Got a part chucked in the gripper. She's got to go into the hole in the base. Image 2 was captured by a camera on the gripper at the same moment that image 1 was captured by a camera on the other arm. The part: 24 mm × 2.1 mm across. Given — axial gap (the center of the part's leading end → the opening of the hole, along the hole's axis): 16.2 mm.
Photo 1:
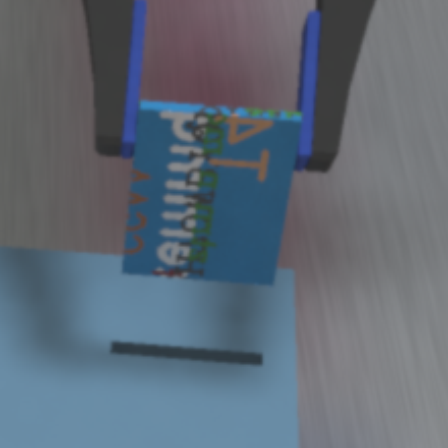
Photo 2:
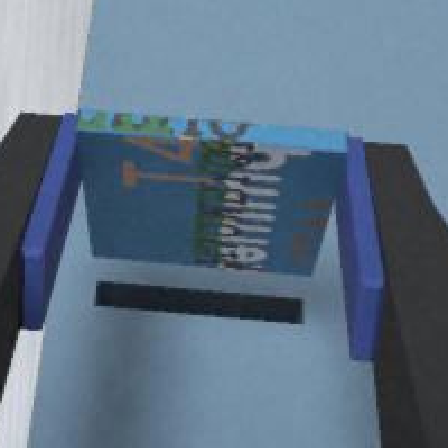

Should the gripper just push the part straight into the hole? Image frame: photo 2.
Yes. It's lined up and straight, so slide it straight in.
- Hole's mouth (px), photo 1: (186, 353)
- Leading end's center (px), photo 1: (197, 276)
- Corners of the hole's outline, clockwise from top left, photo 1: (111, 340), (262, 353), (263, 365), (110, 353)
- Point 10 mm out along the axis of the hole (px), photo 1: (192, 307)
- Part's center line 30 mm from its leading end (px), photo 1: (218, 121)
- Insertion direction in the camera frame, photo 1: [-0.01, 0.71, 0.70]
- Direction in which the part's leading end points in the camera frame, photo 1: [-0.01, 0.71, 0.71]
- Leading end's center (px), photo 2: (202, 258)
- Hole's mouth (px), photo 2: (199, 302)
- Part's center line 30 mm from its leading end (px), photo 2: (211, 139)
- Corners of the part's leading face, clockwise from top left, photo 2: (94, 239), (312, 258), (311, 277), (91, 257)
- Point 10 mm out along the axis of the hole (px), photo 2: (201, 273)
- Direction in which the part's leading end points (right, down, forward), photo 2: [-0.02, 0.58, 0.81]
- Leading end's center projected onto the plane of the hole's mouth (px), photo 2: (198, 305)
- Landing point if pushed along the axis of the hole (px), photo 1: (186, 351)
